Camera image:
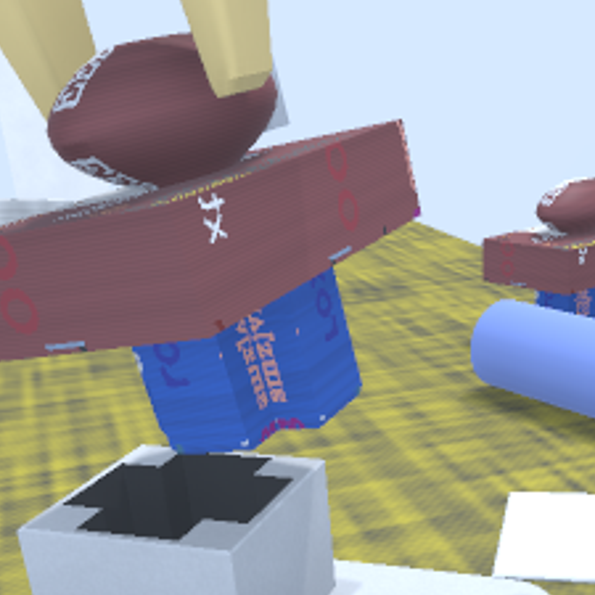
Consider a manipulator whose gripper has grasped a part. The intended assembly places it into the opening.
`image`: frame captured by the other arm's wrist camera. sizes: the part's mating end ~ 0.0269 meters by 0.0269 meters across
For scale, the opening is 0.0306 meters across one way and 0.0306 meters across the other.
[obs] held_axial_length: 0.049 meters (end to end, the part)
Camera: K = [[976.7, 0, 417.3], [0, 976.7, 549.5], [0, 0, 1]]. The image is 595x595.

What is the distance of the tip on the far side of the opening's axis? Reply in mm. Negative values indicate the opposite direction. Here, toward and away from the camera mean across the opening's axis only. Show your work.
Tip at (263, 415), opening at (180, 491)
Gap along the axis ≈ 12.6 mm
Pushed straight in, it lands at (272, 495)
Its miss has a component of 16.1 px towards the camera
Scale that way ≈ 2.61 px/mm
Offset = 16.1 / 2.61 = 6.2 mm
Answer: -6.2
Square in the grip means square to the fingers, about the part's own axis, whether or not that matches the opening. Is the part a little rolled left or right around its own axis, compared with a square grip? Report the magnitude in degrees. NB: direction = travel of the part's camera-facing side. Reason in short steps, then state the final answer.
Across its tip, its midline runs from (191, 420) to (340, 410)
Square in the fingers, that would run from (191, 420) to (340, 410)
So it's rolled about 0°
Answer: 0°
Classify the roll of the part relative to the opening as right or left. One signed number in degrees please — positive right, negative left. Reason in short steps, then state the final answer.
Across its tip, its midline runs from (191, 420) to (340, 410)
Matched to the opening, that would run from (187, 424) to (344, 406)
So it's rolled about 6° left
Answer: -6
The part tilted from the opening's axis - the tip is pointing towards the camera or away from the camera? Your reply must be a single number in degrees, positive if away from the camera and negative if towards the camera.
-3
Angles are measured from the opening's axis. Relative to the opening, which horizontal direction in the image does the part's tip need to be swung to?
Left
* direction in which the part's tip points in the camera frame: [0.21, 0.87, 0.44]
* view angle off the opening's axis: 67°
